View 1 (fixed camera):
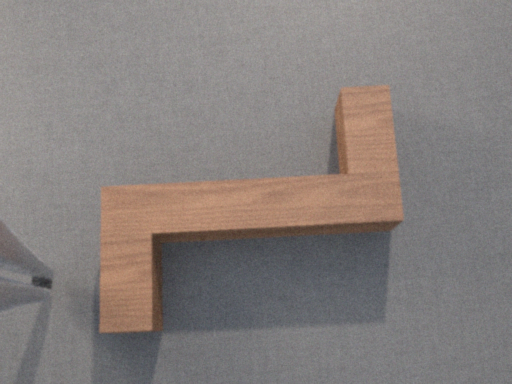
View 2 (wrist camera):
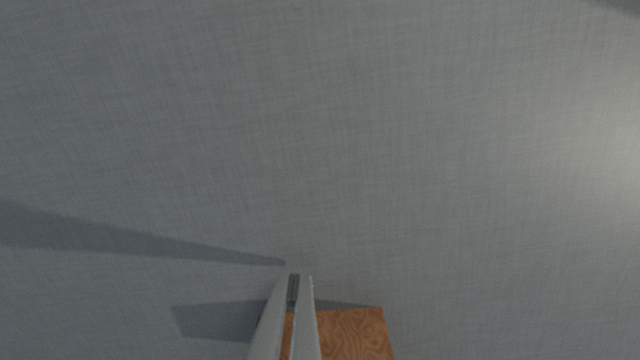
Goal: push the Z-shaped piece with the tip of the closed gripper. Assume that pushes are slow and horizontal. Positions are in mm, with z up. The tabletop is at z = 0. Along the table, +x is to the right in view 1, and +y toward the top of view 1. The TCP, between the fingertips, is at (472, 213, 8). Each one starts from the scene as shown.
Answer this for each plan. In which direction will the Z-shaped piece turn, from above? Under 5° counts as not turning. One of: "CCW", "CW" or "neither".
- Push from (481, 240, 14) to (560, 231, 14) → CCW
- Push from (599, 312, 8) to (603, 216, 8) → CW
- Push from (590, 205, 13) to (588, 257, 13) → CCW
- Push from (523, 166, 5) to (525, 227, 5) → CW
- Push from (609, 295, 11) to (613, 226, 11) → CW
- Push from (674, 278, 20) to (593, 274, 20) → CCW
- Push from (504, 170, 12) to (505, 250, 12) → CW
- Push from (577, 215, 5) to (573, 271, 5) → neither
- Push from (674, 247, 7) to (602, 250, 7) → neither
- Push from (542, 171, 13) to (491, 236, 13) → CW
